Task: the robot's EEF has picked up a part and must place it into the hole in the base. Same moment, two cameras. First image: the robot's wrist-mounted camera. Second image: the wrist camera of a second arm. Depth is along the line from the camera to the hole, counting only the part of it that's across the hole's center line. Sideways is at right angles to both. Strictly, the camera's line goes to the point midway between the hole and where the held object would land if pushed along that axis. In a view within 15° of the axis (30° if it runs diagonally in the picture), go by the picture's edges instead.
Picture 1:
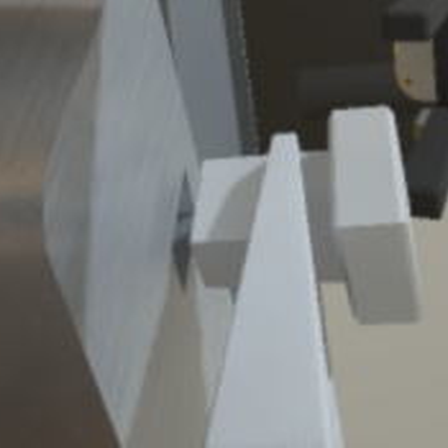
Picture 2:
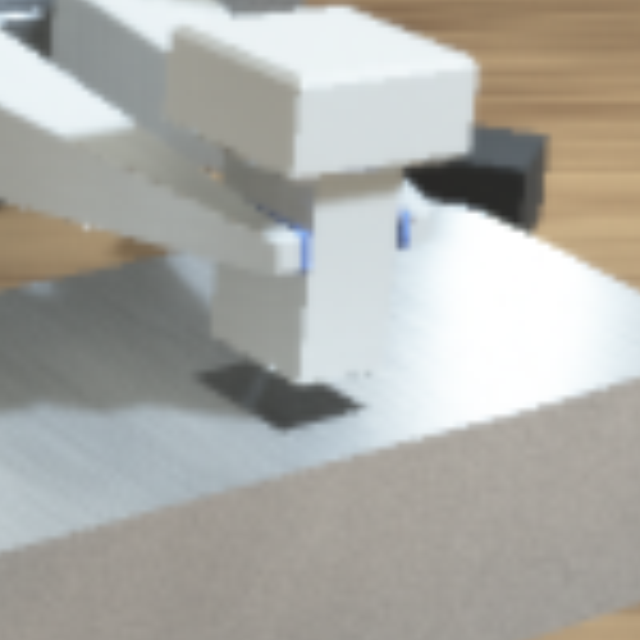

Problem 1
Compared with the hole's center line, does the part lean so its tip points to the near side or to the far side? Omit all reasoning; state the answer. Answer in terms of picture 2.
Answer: Near side

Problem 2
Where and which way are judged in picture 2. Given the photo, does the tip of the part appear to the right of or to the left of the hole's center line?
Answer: Right

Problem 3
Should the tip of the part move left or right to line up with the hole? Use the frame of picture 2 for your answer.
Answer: Left

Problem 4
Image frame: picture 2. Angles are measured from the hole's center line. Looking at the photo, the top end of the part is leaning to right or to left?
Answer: right
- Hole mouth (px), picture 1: (184, 230)
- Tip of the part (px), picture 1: (203, 222)
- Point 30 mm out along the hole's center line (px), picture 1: (349, 223)
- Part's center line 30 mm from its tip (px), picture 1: (370, 211)
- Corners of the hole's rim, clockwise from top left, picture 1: (184, 167), (196, 212), (184, 298), (171, 251)
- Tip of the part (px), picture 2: (295, 354)
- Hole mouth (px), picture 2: (278, 392)
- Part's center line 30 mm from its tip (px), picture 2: (318, 96)
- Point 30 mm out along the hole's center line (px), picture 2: (291, 138)
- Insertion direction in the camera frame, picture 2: [-0.04, 0.90, 0.44]
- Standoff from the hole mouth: 0.4 cm
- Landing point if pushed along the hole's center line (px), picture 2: (293, 386)
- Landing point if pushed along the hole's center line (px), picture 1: (182, 222)

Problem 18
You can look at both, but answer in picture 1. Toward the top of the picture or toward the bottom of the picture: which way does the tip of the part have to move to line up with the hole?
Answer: Down

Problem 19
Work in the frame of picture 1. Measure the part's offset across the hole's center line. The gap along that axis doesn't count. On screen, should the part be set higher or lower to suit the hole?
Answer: lower

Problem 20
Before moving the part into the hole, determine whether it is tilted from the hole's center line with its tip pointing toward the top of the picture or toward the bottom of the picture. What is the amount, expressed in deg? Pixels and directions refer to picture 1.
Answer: Down, 1.1°

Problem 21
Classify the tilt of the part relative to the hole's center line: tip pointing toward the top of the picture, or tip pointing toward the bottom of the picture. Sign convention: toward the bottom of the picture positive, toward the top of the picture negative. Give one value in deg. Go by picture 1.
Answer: 1.1

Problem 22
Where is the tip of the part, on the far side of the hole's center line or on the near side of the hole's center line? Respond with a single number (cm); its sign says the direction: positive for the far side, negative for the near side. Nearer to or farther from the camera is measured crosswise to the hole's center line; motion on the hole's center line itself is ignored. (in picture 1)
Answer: -0.2
